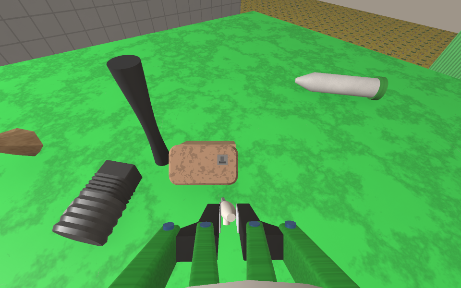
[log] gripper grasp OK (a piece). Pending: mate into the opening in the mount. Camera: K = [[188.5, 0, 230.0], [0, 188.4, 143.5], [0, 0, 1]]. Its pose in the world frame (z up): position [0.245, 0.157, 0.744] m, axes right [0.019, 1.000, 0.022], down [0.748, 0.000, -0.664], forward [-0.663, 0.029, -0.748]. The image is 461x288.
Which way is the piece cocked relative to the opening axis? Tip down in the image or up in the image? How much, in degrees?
6 degrees down
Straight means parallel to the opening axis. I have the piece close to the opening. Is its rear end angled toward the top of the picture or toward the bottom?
Top
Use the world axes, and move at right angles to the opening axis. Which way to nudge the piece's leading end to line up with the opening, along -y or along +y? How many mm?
0.1 mm -y
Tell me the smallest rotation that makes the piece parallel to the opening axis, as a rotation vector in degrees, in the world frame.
[5, 6, -4]
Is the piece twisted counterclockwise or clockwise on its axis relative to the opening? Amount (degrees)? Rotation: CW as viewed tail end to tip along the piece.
Hard to tell from this view: probably between 12 degrees clockwise and 27 degrees counterclockwise. A closer look or another angle would help.
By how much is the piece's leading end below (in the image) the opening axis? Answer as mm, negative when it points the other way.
31.9
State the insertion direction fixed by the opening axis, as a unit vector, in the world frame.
[-0.67, 0.00, -0.75]
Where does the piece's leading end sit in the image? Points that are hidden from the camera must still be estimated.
(222, 200)
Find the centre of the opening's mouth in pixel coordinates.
(222, 160)
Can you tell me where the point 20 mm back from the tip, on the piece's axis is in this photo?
(225, 205)
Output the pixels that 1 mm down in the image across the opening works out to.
1.2
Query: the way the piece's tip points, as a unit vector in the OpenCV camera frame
[-0.14, 0.11, 0.98]
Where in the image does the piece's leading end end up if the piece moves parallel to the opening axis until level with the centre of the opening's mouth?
(222, 199)
